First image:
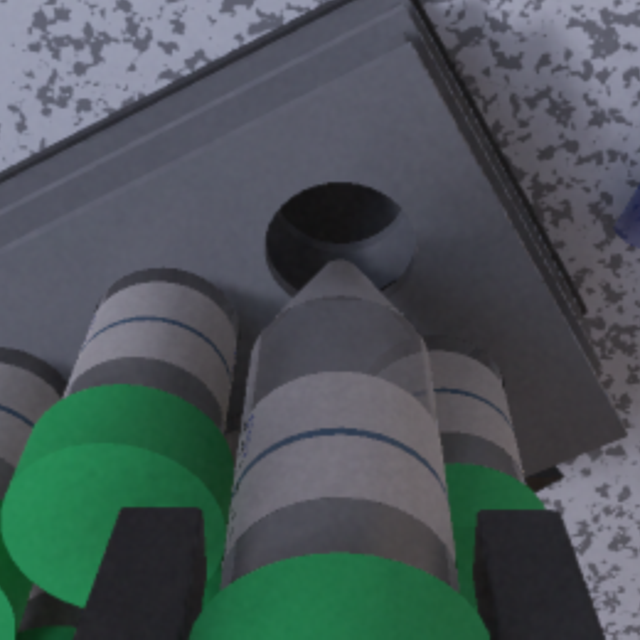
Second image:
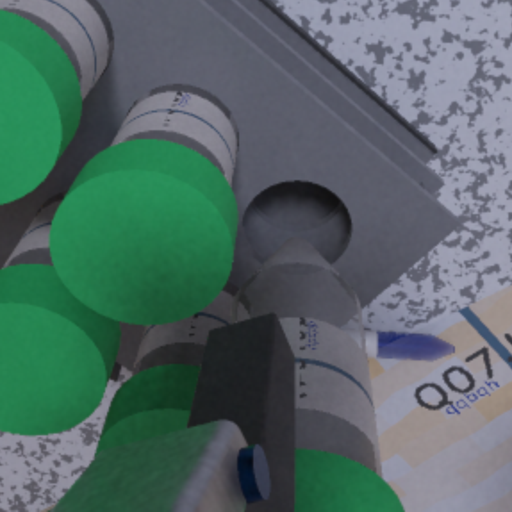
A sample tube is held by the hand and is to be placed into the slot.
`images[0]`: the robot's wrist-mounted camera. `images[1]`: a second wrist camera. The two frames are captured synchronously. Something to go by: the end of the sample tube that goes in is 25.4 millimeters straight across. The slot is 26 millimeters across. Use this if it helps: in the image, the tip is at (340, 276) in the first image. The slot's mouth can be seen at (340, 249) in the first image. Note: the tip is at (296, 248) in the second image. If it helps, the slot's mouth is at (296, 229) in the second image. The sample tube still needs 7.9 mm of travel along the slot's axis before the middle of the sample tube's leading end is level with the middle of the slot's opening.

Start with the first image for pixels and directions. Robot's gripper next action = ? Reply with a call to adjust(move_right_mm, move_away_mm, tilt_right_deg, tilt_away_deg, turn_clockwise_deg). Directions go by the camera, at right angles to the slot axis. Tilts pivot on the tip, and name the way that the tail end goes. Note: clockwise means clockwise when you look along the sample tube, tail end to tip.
adjust(0.1, 0.0, 0, 0, 0)
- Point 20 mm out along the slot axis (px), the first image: (340, 322)
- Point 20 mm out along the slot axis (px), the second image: (296, 282)
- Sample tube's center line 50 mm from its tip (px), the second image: (295, 433)
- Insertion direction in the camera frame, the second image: [0.01, -0.36, 0.93]
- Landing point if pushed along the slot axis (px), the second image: (296, 229)
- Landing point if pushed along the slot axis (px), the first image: (340, 249)
